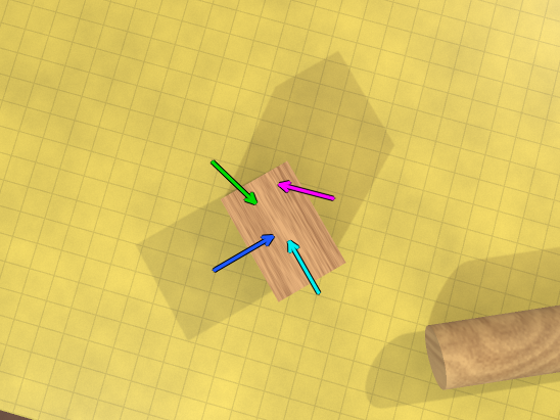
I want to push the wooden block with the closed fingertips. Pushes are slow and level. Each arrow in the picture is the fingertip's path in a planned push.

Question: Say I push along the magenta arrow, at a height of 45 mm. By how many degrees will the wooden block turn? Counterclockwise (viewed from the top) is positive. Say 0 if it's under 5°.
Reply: 25
